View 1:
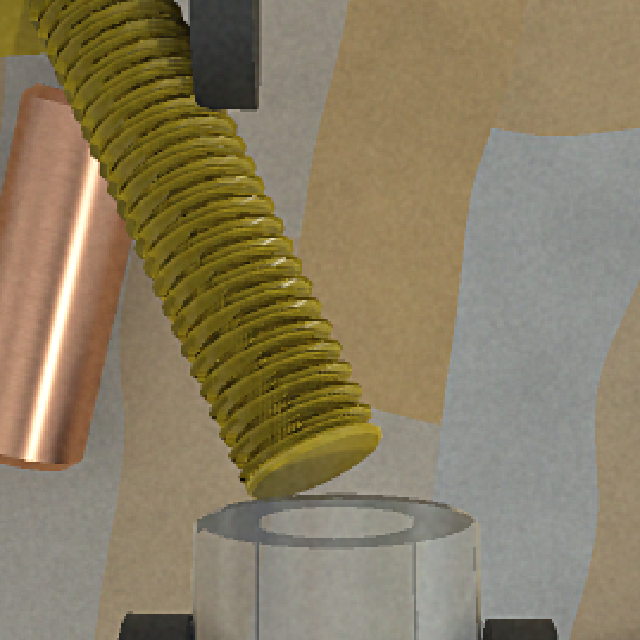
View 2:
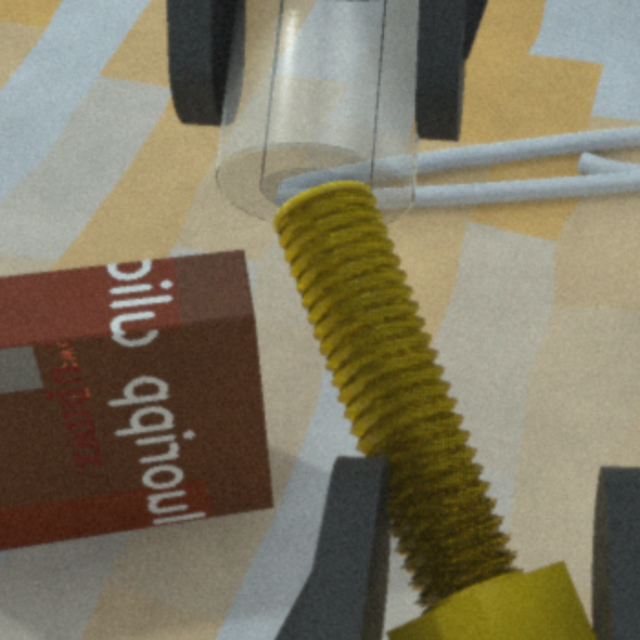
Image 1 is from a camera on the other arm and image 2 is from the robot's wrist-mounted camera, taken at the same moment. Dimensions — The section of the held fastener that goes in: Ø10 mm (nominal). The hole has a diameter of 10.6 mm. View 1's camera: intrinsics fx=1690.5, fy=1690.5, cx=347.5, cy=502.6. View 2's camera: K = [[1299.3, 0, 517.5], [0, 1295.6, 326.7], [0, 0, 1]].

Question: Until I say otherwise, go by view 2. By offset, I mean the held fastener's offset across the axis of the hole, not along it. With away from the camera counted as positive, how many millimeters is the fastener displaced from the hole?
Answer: -3.7 mm

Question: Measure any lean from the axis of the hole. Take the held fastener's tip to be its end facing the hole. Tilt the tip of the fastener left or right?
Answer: Right

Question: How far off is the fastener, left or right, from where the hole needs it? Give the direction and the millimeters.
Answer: 0.7 mm right

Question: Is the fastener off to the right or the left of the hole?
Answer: It's off to the right.
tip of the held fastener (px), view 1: [316, 467]
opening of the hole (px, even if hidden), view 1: [335, 523]
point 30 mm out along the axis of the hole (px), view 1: [333, 104]
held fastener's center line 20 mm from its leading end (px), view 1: [195, 208]
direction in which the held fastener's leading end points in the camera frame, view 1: [0.41, 0.88, -0.23]
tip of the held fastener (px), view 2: [321, 205]
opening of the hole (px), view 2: [315, 193]
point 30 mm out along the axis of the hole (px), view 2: [286, 500]
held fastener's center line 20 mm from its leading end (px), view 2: [397, 400]
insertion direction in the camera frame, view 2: [0.03, -0.94, 0.35]
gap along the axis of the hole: 3.0 mm
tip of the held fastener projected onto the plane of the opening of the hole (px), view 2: [324, 177]
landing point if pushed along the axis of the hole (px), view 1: [316, 512]

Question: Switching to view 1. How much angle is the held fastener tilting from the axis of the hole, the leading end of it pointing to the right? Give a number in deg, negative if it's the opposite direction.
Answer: 24

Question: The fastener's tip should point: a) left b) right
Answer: a
